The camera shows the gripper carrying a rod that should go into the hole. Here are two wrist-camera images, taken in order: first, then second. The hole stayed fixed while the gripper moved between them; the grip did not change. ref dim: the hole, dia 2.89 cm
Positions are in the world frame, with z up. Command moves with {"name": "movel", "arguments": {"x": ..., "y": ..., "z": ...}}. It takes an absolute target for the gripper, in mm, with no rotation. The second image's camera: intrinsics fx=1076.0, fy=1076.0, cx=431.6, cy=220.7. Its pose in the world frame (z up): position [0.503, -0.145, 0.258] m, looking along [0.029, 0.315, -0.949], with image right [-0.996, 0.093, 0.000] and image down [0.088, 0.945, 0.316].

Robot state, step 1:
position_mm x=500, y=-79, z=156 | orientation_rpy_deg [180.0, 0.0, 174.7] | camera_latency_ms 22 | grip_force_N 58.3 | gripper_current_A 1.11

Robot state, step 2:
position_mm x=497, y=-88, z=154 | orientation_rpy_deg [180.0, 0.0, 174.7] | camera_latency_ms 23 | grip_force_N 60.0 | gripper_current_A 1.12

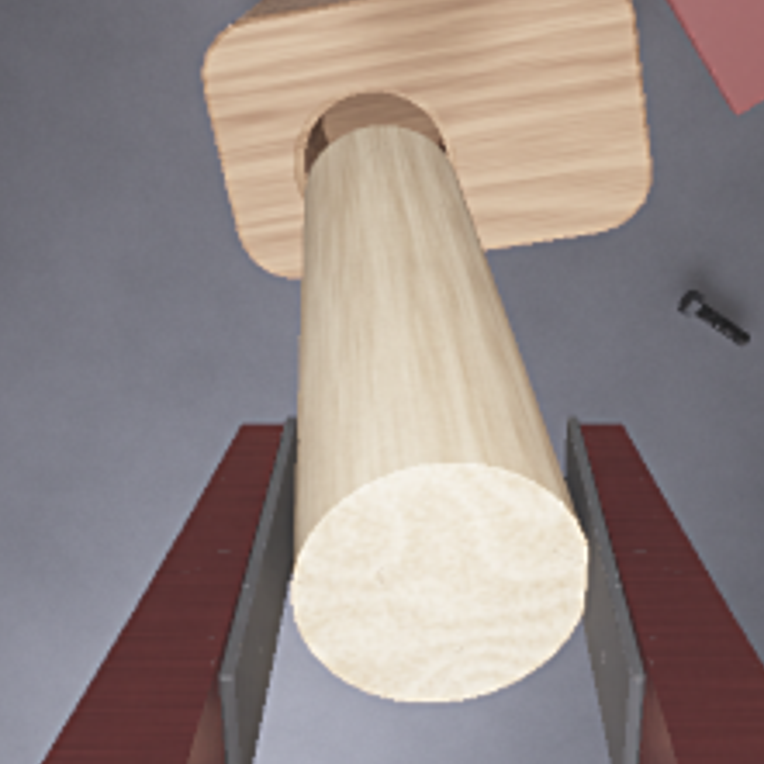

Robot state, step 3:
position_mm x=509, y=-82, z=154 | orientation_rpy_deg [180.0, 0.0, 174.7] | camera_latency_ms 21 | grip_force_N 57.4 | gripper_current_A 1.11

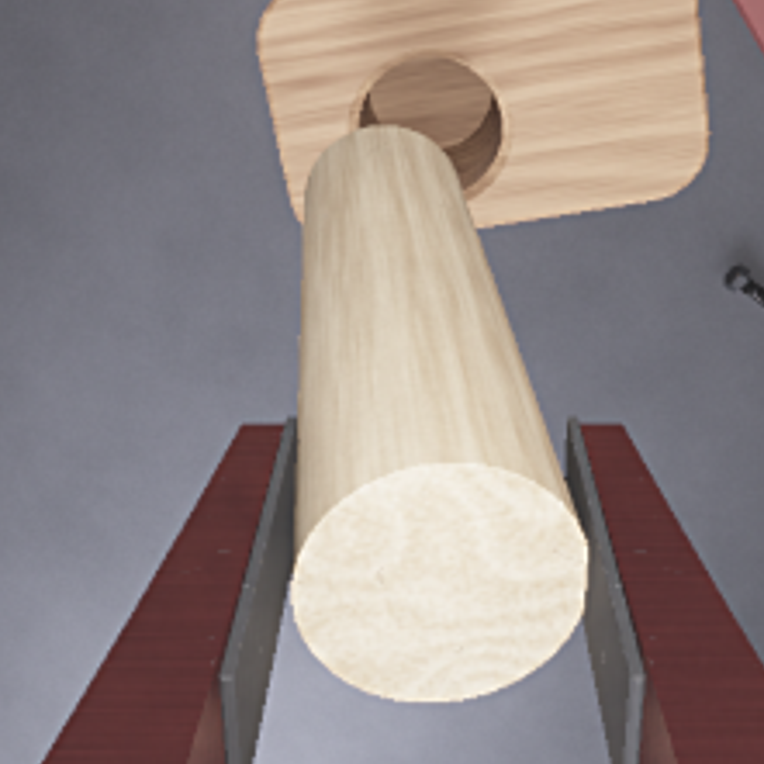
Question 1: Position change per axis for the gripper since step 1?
x=9, y=-3, z=-2
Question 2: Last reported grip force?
57.4 N
